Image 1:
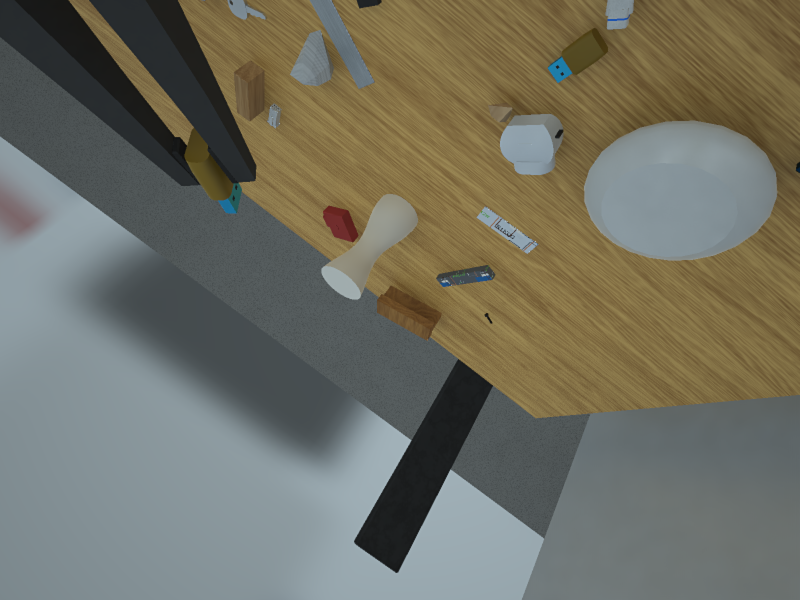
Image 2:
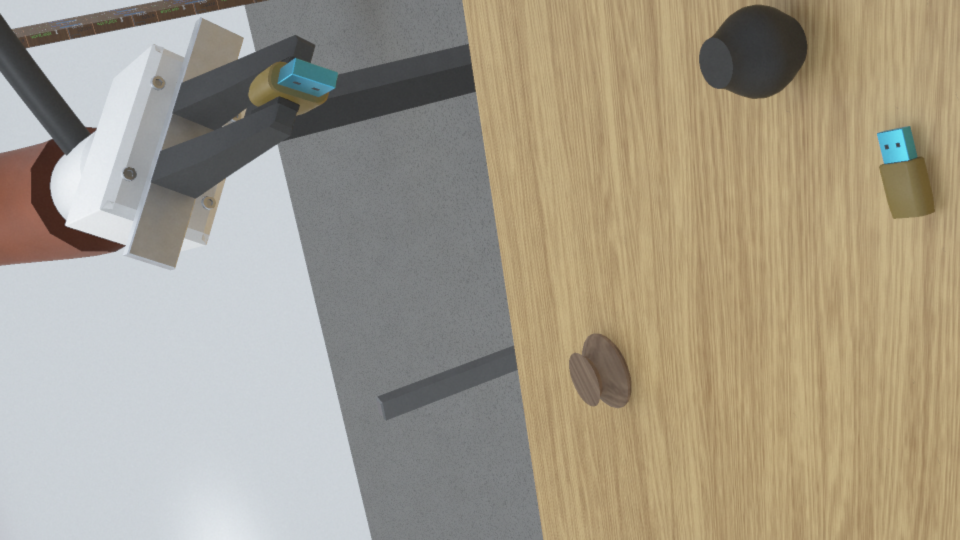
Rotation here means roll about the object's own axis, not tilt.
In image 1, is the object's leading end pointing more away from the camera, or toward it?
away
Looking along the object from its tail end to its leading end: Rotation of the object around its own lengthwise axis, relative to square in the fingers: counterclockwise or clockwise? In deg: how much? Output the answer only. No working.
clockwise, 5°
